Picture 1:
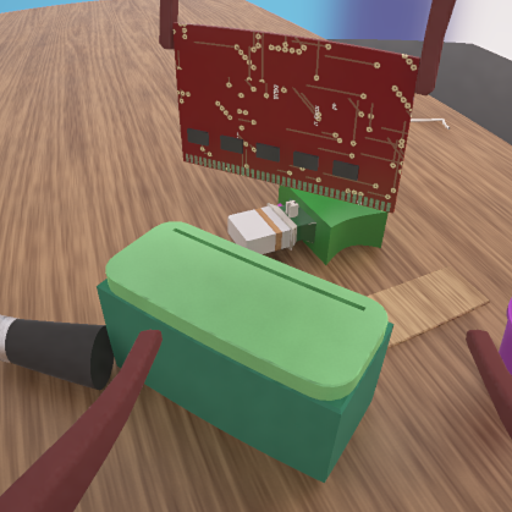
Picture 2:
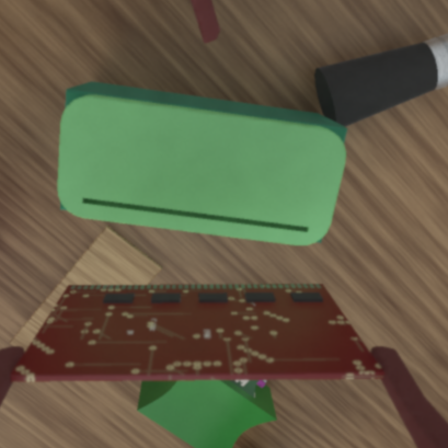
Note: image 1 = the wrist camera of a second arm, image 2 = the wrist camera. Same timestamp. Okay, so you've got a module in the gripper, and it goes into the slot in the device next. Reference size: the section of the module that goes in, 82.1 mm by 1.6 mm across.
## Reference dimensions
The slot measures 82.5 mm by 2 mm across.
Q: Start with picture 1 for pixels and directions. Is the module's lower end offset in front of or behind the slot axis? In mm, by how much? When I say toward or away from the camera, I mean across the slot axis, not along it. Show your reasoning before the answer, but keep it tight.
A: Picture 1: leading end at [281, 184], slot at [260, 266]
Picture 2: leading end at [195, 286], slot at [196, 215]
Let g be the gap along the axis, d the offset away from picture 1's camera, and s the offset to the right in picture 1
s ≈ 6.2 mm
In picture 1 it looks 29.4 mm out along the axis: 0.78 g + 0.63 d - 0.01 s = 29.4
In picture 2 it looks 23.0 mm out along the axis: 0.31 g + 0.88 d + 0.35 s = 23.0
Solving: g = 26.1 mm, d = 14.5 mm
Answer: 14.5 mm behind
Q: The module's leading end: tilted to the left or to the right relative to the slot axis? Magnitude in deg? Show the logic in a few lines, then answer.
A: Leading end at [281, 184]
50 mm back along its center line: [285, 49]
If it were straight, that would be at [291, 46]
The difference has a component of 6.0 px to the left
At about 3.22 px/mm, that's 6.0 / 3.22 = 1.9 mm
Its back end leans asin(1.9 / 50) = 2° that way, so its leading end points to the right
Answer: 2 degrees right
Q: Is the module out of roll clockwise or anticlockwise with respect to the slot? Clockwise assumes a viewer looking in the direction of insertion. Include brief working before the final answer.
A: Across its leading end, its midline runs from [188, 161] to [388, 211]
Matched to the slot, that would run from [196, 155] to [383, 219]
So it's rolled about 8° anticlockwise
Answer: Anticlockwise
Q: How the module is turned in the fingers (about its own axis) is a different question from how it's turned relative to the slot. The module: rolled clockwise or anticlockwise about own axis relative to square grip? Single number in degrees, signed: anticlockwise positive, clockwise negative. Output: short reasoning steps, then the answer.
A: Across its leading end, its midline runs from [188, 161] to [388, 211]
Square in the fingers, that would run from [188, 161] to [388, 211]
So it's rolled about 0°
Answer: 0
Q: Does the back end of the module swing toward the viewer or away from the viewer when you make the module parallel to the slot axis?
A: Away
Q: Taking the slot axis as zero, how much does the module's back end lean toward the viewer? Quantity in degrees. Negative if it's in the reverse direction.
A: 4
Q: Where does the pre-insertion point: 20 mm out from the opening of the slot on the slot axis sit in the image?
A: [262, 220]
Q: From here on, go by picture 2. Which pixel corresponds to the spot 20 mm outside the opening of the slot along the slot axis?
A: [196, 234]
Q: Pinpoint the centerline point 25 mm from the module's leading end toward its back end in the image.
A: [196, 319]
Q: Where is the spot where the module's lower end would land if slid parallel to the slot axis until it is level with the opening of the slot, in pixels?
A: [195, 255]
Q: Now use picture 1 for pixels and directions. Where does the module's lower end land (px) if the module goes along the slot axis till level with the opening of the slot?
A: [278, 243]
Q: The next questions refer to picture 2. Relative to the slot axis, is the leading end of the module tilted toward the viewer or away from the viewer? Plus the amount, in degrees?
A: 5 degrees away
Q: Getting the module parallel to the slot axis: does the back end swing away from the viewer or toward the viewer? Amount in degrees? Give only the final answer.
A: 5 degrees away
